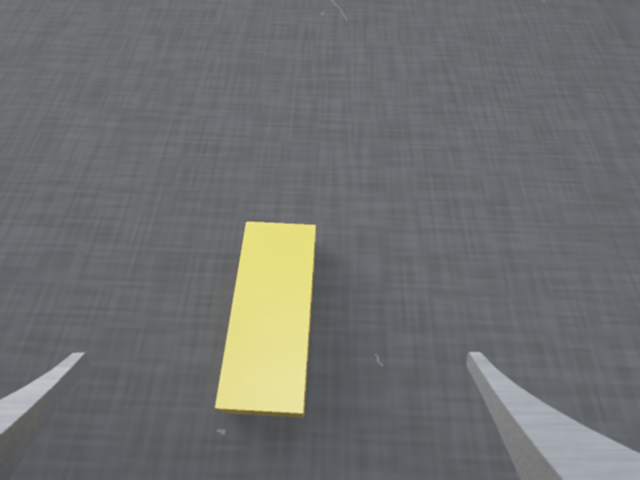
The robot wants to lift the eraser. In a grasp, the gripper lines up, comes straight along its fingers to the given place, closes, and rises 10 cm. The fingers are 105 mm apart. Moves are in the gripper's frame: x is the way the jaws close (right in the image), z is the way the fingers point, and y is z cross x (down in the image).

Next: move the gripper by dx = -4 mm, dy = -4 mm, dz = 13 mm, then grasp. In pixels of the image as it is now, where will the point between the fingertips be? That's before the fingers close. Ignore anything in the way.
(270, 321)

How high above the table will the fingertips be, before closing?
13 mm

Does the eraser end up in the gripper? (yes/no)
yes
